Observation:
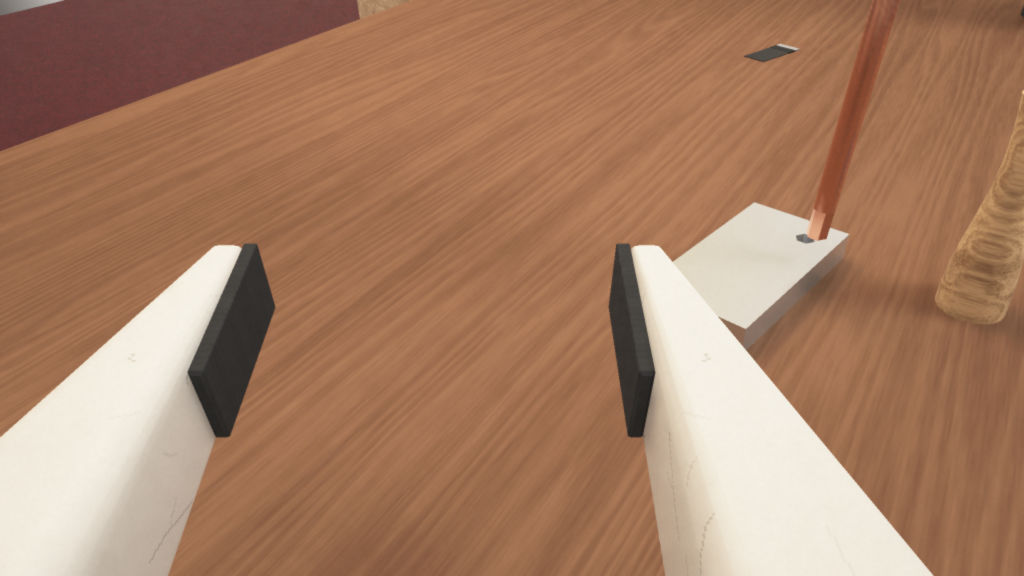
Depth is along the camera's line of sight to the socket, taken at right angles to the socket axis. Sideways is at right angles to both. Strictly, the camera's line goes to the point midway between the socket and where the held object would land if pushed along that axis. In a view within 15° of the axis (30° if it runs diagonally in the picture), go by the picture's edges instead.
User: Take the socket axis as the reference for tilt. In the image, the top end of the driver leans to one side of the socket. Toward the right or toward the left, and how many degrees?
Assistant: Toward the right, 3°

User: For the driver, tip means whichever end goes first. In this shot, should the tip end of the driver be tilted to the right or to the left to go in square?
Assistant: It should be tilted to the right.

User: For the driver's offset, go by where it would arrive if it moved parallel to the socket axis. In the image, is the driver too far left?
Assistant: No

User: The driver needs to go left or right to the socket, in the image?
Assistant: Left

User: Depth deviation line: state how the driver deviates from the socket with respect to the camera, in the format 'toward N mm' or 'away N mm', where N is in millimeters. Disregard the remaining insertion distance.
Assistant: toward 15.1 mm

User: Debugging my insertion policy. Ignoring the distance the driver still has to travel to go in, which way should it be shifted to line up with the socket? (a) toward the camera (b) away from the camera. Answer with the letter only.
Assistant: b

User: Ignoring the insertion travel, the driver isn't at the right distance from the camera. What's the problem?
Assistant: It's too close to the camera.
